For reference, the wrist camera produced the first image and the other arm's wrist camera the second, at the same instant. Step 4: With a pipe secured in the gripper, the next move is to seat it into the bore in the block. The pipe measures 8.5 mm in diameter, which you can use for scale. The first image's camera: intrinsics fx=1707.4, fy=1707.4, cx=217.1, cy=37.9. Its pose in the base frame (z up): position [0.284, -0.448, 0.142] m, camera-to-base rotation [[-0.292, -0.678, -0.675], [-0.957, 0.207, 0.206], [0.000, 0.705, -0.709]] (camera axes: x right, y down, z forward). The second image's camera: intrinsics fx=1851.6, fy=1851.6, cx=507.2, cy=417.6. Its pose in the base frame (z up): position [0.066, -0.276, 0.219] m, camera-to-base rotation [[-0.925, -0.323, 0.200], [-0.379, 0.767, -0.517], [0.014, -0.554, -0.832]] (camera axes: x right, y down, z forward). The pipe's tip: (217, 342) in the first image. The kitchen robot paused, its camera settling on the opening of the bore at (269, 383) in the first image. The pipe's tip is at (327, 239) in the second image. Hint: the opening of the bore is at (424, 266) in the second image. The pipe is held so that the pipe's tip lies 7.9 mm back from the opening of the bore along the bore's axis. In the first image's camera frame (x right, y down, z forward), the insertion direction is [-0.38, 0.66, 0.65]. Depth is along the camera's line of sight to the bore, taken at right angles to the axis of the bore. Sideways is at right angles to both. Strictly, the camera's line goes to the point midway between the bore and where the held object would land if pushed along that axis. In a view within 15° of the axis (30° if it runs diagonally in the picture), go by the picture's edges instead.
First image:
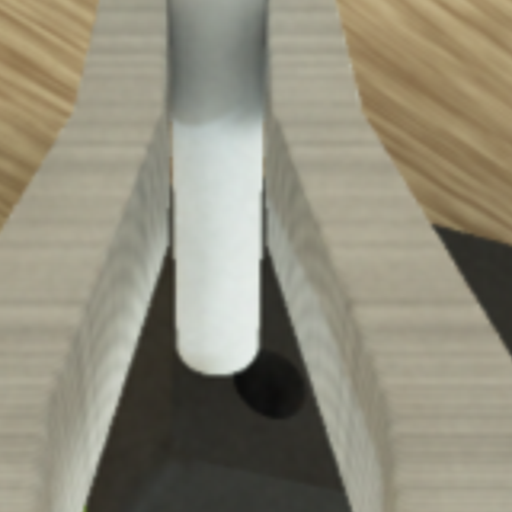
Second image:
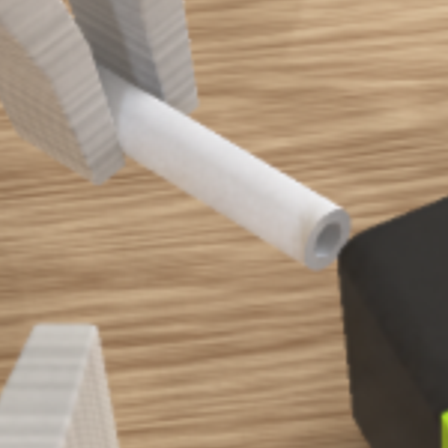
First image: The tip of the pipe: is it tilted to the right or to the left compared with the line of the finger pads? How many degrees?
0°

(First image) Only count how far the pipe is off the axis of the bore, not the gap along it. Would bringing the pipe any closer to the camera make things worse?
Yes

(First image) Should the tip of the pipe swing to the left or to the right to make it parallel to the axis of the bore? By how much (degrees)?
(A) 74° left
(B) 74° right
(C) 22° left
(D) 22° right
C

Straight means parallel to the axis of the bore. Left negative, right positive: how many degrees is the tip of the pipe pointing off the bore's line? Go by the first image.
22°

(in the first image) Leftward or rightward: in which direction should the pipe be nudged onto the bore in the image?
Rightward
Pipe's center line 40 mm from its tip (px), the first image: (217, 54)
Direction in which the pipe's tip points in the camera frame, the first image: [0.00, 0.77, 0.64]
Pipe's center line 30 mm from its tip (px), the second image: (161, 139)
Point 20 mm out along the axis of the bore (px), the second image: (354, 160)
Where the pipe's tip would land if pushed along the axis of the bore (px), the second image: (355, 283)
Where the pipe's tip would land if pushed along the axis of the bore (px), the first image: (190, 381)

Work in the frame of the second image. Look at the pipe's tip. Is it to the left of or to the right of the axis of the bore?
Left
